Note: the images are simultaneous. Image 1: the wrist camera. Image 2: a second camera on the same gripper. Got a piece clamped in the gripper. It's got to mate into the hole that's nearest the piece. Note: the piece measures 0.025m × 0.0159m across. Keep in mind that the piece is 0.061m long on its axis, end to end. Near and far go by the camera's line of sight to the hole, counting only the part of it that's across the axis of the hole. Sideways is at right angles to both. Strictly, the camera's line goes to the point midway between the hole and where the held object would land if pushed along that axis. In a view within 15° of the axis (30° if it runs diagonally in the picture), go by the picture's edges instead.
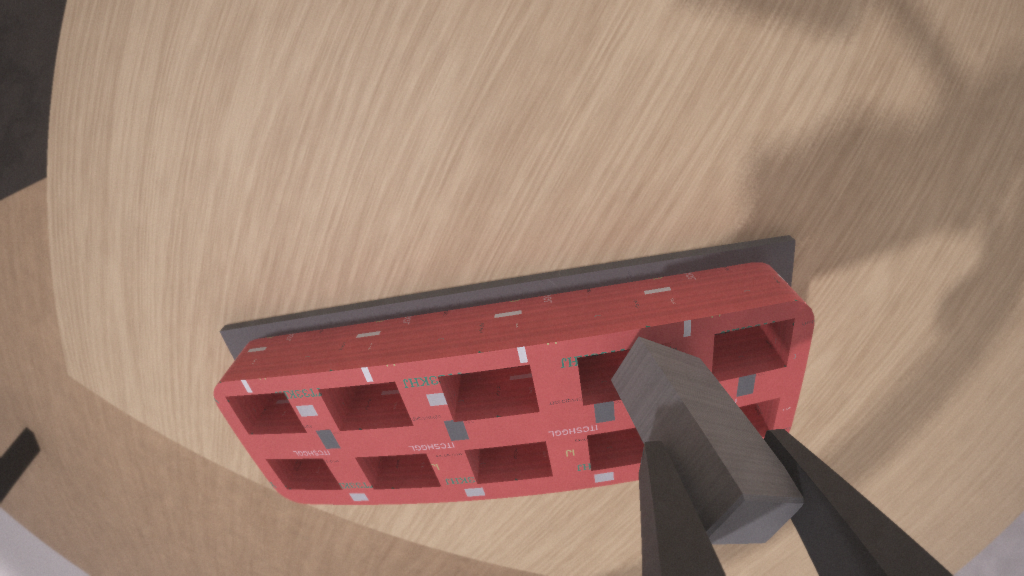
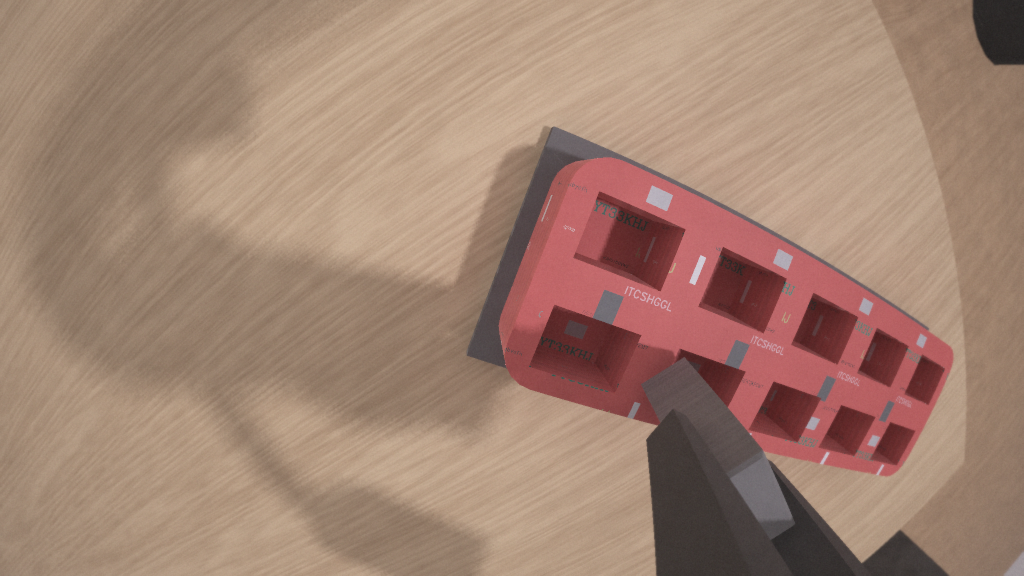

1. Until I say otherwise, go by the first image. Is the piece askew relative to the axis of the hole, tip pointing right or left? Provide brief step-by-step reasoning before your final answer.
Tip at [655, 367]
50 mm back along its center line: [734, 489]
If it were straight, that would be at [702, 499]
The difference has a component of 34.6 px right
At about 4.35 px/mm, that's 34.6 / 4.35 = 8.0 mm
Its rear end leans asin(8.0 / 50) = 9° that way, so its tip points left
Answer: left

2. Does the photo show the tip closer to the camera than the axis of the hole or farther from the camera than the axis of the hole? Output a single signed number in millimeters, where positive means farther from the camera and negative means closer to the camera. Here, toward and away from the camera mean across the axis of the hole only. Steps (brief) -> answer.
The first image: tip at [655, 367], hole at [625, 375]
The second image: tip at [679, 399], hole at [701, 387]
Let g be the gap along the axis, d the offset away from the first image's camera, and s the offset to the right in the first image
s ≈ 9.6 mm
In the first image it looks 0.3 mm out along the axis: 0.65 g + 0.76 d - 0.04 s = 0.3
In the second image it looks -2.5 mm out along the axis: 0.61 g - 0.43 d - 0.66 s = -2.5
Solving: g = 4.3 mm, d = -2.8 mm
Answer: -2.8

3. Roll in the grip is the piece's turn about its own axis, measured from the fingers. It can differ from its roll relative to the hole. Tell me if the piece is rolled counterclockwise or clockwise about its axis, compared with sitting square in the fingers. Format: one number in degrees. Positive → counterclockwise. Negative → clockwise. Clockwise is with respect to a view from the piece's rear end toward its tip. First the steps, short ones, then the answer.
Across its tip, its midline runs from [643, 385] to [668, 348]
Square in the fingers, that would run from [652, 385] to [659, 347]
So it's rolled about 25° clockwise
Answer: -25

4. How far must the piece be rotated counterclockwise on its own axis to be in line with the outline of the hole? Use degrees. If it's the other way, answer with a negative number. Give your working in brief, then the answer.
Across its tip, its midline runs from [643, 385] to [668, 348]
Matched to the hole, that would run from [655, 384] to [655, 348]
So it's rolled about 36° clockwise
Answer: 36

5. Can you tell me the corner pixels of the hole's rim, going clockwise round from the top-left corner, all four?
[576, 357], [670, 342], [670, 391], [583, 405]

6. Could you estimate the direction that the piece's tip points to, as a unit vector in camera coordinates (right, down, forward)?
[-0.14, -0.44, 0.89]

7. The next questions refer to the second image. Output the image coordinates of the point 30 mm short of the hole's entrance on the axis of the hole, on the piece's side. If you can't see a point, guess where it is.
[746, 430]

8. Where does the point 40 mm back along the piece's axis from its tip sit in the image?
[720, 463]

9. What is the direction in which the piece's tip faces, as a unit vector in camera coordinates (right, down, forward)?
[0.07, -0.18, 0.98]

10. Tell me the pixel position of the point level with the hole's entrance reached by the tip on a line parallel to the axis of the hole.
[674, 394]

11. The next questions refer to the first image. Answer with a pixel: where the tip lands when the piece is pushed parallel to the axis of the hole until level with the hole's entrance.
[652, 358]

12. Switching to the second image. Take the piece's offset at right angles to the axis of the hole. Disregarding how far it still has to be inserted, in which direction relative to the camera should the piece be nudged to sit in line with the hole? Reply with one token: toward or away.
away

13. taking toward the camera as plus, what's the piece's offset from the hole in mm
+6.2 mm
